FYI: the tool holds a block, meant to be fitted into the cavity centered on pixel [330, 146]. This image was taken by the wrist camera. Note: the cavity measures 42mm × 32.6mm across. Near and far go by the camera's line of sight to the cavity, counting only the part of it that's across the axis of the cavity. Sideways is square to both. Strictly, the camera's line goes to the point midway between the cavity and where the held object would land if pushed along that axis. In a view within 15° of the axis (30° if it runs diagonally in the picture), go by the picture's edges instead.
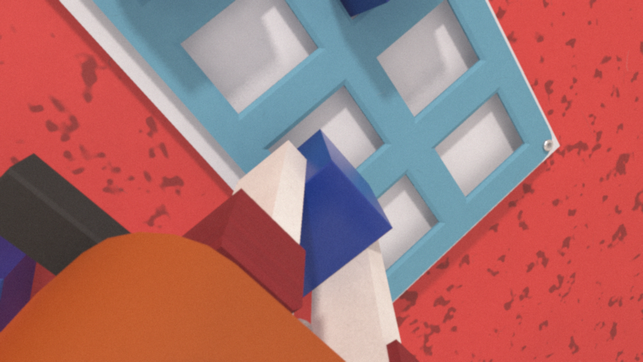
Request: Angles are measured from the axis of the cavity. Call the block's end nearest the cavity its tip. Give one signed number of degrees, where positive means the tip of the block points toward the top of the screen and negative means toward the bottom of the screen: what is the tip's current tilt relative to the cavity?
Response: 14
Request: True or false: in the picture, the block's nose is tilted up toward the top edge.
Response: True
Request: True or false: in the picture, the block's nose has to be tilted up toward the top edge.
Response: False
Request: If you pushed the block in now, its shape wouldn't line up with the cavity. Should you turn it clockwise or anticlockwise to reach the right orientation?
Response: Turn it clockwise.
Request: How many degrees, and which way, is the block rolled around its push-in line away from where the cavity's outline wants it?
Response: 4° counterclockwise.
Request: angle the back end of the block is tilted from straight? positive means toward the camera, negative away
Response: +7°
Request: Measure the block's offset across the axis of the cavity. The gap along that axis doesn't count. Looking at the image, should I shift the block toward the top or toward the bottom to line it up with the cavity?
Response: Shift it toward the top of the image.
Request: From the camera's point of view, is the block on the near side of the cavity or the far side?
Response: The near side.
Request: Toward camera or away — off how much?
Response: 3.9 mm toward the camera.
